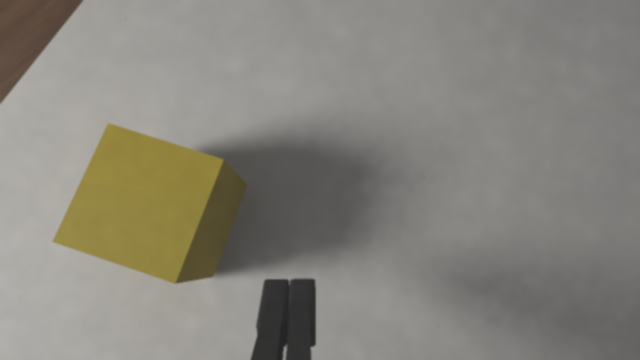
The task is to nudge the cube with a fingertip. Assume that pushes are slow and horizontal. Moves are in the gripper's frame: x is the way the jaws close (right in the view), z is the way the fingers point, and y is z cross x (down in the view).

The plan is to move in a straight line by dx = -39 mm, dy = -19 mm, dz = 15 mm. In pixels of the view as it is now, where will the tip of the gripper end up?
(184, 221)

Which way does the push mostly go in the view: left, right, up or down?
left

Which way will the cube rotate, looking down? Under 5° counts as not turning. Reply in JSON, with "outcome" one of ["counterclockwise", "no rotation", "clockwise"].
{"outcome": "no rotation"}
